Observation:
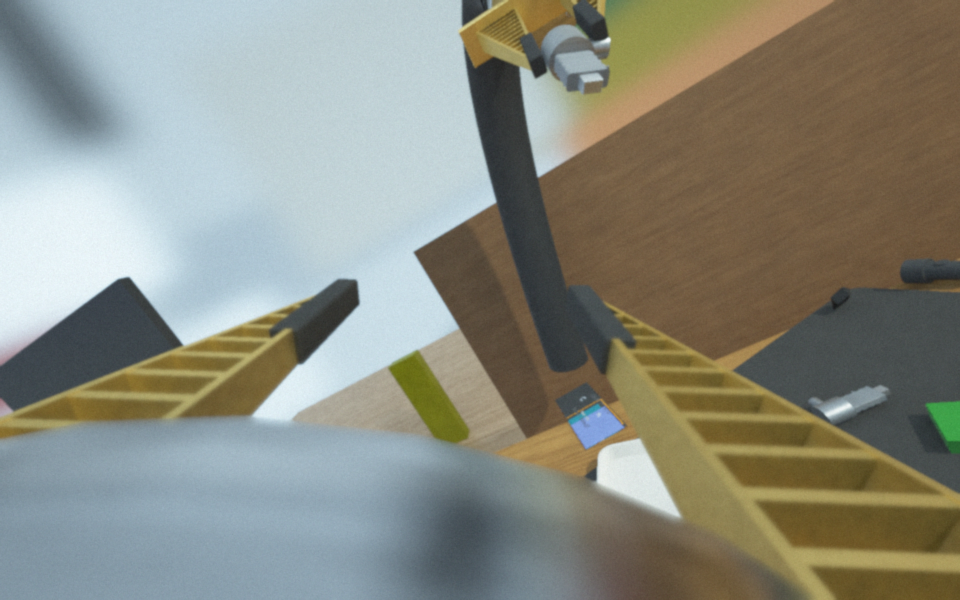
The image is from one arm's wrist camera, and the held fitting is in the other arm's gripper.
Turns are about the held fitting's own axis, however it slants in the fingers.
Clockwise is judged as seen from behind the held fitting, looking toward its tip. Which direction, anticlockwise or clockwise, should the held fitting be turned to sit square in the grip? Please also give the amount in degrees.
clockwise, 22.5 deg

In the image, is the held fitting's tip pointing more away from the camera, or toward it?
toward

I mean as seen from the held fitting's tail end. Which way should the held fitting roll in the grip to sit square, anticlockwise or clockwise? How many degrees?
clockwise, 22.5 deg
